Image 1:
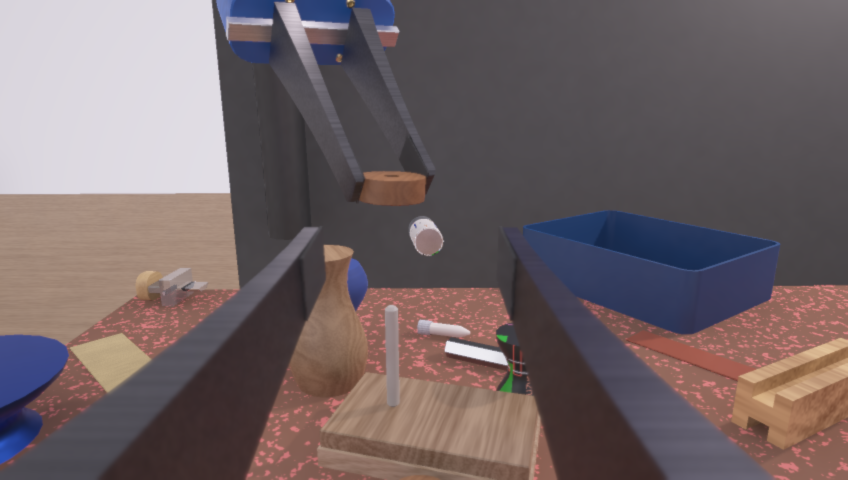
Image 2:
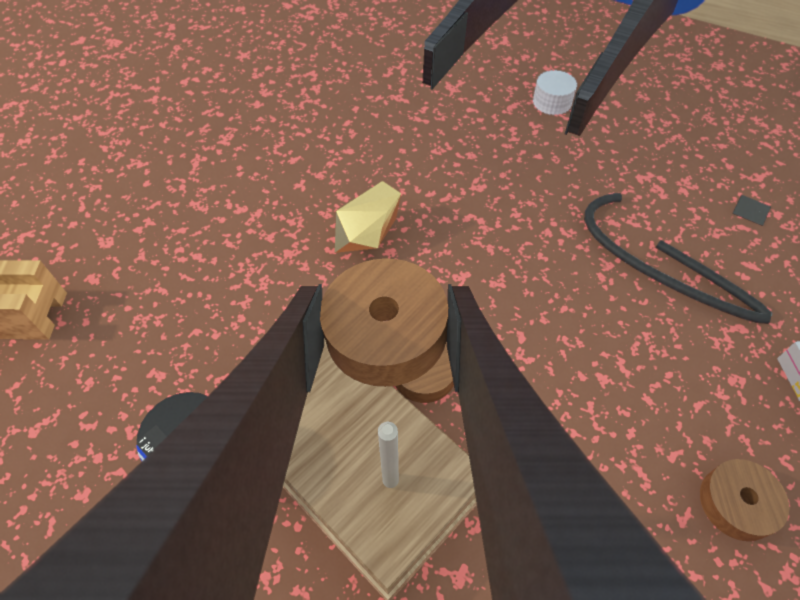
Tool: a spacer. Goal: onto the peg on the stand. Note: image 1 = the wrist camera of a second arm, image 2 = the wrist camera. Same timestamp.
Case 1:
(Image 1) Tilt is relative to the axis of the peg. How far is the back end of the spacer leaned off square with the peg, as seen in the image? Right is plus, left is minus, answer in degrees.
2°

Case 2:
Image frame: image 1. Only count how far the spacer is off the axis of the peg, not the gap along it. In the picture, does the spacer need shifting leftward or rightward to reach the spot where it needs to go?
It needs shifting leftward.

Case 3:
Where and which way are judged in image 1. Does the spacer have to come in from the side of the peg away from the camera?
No

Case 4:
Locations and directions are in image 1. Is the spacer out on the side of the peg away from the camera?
No
